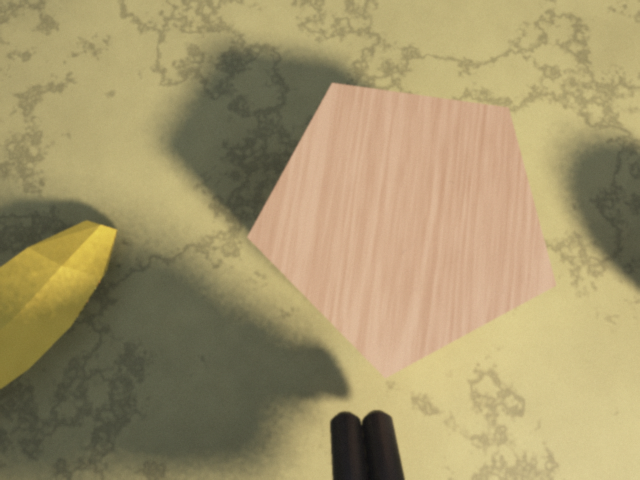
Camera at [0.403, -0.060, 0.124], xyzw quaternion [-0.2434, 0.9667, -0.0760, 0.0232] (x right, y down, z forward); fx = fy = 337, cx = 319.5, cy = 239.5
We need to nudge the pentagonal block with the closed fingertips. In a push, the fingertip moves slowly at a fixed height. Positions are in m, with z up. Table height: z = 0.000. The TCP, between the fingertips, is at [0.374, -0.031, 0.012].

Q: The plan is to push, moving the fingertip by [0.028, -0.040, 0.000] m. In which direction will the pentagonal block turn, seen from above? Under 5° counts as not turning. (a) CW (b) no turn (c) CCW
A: a

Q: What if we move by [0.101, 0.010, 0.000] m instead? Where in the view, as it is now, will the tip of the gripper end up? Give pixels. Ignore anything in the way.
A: [74, 293]

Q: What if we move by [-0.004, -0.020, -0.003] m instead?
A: [398, 363]
